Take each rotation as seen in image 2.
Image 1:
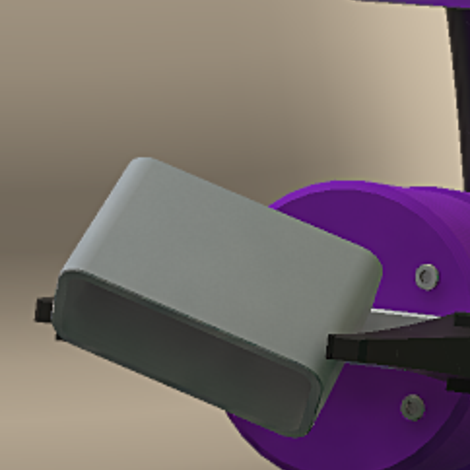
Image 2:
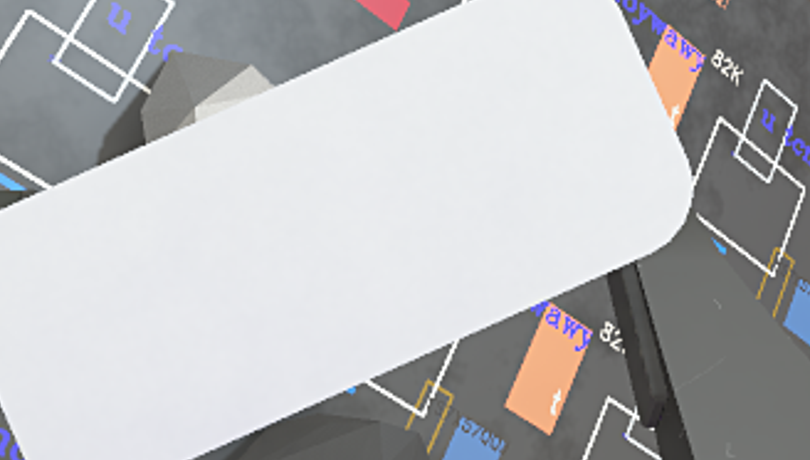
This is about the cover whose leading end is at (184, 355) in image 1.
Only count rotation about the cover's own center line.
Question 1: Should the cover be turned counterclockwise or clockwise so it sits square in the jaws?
Clockwise
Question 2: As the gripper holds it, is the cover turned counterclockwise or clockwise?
Counterclockwise
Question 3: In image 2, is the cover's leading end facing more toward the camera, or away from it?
Away
